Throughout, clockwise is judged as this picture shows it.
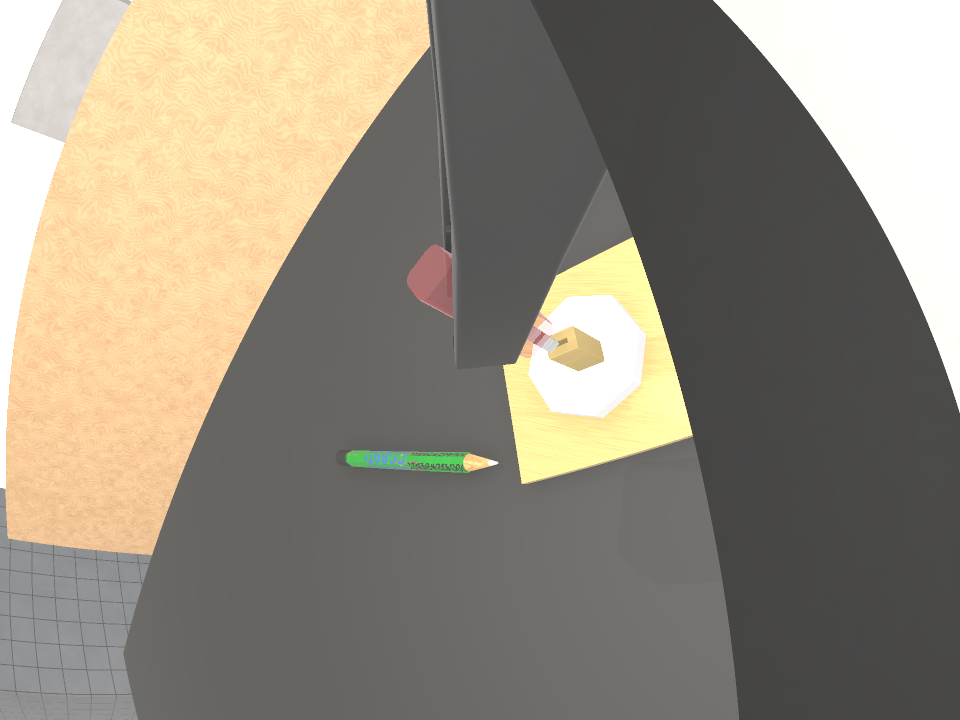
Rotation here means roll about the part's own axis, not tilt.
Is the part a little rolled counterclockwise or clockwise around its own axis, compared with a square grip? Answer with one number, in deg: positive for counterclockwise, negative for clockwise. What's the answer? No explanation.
30.3
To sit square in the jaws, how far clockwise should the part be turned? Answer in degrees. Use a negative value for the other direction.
30.3
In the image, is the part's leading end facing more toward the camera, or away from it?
Away
